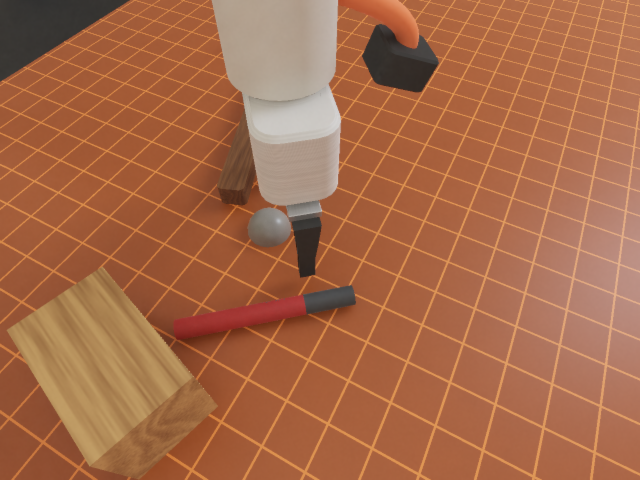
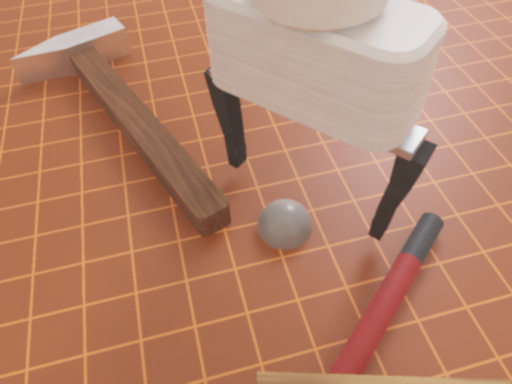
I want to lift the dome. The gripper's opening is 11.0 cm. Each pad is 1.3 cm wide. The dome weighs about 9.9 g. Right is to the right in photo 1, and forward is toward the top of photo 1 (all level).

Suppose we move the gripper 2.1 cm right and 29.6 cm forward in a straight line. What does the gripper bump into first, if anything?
The hammer
